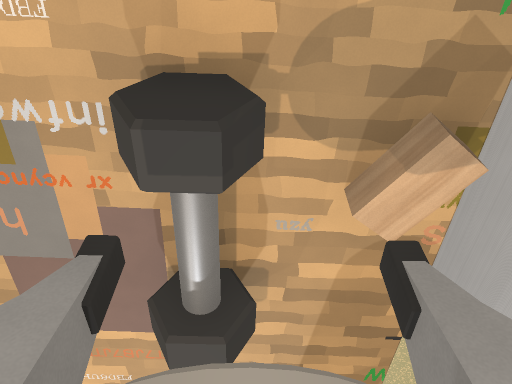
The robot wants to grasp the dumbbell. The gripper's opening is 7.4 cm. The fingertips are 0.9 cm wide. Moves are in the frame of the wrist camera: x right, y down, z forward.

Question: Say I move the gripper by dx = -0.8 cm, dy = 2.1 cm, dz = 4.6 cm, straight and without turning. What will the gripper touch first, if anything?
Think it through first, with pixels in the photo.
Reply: Path of the gripper's tip: [252, 252] to [234, 288]
Height above the table: 11.2 cm to 8.7 cm
Nothing is in the way.
Answer: Nothing

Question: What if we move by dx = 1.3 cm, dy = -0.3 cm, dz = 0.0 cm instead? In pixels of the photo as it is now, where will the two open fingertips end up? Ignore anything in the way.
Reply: [167, 239] and [425, 243]

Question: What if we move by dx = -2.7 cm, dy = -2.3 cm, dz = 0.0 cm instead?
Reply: [28, 170] and [287, 175]

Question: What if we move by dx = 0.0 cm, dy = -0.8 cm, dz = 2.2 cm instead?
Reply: [144, 217] and [361, 221]

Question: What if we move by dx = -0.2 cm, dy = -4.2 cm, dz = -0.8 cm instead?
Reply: [107, 94] and [384, 100]

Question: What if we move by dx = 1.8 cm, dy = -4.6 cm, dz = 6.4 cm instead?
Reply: [210, 125] and [376, 128]

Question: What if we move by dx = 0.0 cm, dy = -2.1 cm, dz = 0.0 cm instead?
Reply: [122, 176] and [382, 180]

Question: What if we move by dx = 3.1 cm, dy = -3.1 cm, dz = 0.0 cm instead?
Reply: [231, 142] and [489, 147]
